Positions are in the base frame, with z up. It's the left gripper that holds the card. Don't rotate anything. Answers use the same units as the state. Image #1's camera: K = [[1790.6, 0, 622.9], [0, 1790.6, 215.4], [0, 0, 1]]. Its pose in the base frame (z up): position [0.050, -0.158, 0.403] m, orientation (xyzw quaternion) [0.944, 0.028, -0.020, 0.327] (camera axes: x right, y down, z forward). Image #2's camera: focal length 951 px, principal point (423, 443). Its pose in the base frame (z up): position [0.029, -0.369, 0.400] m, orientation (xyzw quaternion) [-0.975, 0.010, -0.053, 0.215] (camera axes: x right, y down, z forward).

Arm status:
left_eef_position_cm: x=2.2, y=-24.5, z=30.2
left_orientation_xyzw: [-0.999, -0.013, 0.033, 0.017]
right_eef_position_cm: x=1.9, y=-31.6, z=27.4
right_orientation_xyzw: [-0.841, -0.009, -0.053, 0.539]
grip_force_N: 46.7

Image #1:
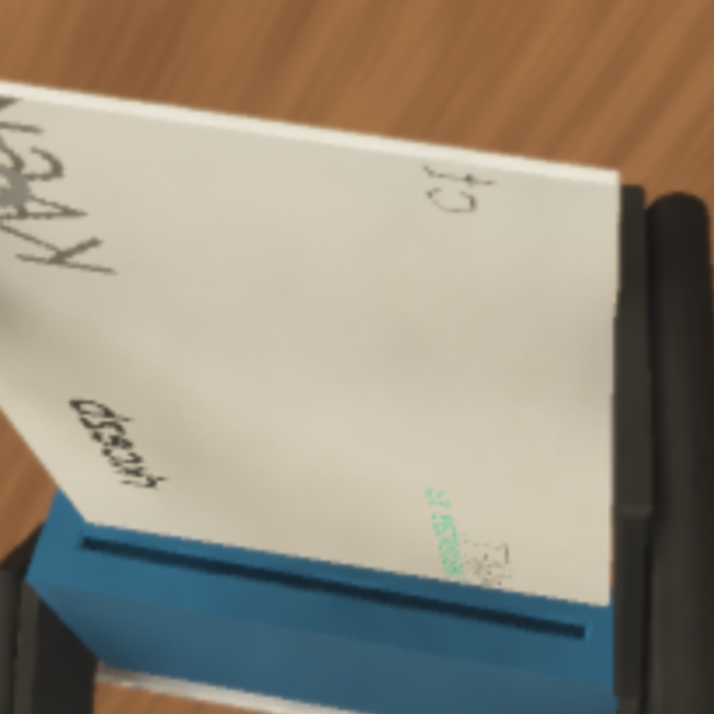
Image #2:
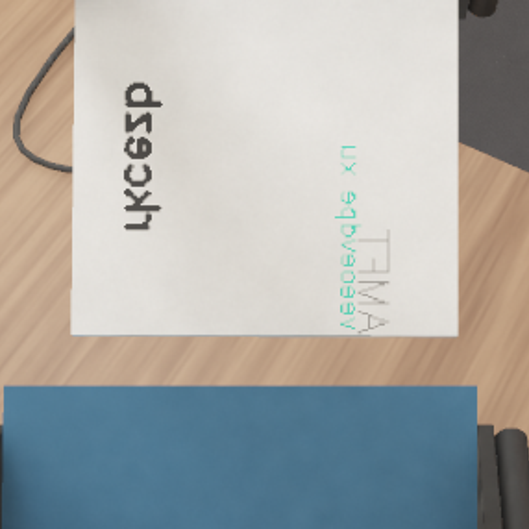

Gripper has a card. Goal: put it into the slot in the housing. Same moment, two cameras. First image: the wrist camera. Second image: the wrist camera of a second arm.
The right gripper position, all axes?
x=1.9, y=-31.6, z=27.4
